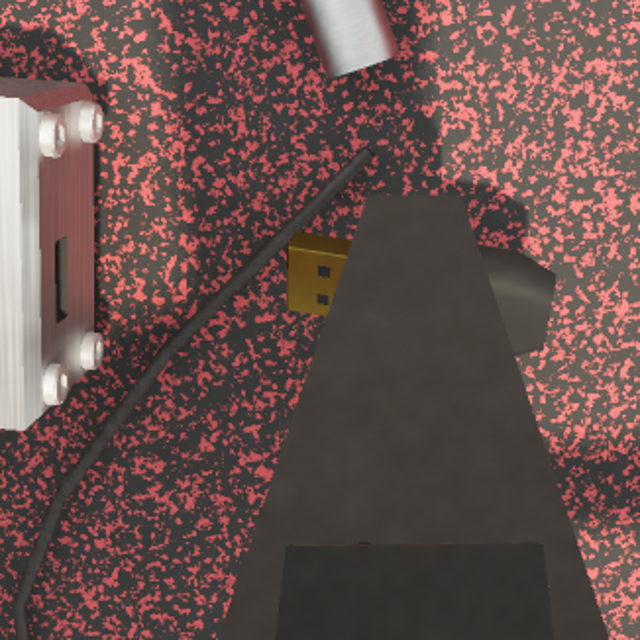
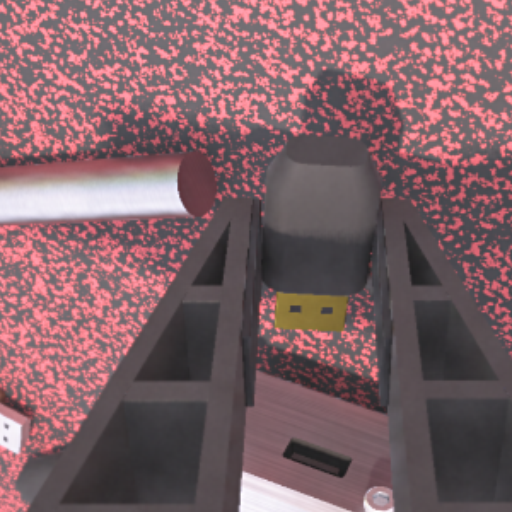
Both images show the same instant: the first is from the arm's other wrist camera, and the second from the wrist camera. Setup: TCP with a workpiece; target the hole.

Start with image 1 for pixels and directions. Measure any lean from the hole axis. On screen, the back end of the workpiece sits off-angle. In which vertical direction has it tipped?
Down

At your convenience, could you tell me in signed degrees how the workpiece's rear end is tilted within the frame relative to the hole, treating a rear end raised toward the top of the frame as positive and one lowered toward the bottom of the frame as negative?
-4.8°

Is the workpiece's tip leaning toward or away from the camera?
It's leaning away from the camera.

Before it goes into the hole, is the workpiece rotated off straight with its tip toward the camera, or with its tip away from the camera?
It's rotated with its tip away from the camera.

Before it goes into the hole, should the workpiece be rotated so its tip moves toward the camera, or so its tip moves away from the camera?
It should be rotated so its tip moves toward the camera.

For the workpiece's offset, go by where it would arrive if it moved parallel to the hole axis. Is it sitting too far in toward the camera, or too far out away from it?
Too far out away from it

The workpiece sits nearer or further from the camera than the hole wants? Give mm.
Further, 1 mm.

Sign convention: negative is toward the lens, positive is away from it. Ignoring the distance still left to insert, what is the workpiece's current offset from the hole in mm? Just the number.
1

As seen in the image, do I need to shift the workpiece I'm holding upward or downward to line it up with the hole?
downward

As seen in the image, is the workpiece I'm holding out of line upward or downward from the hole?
upward

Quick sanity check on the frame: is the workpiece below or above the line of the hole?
Above
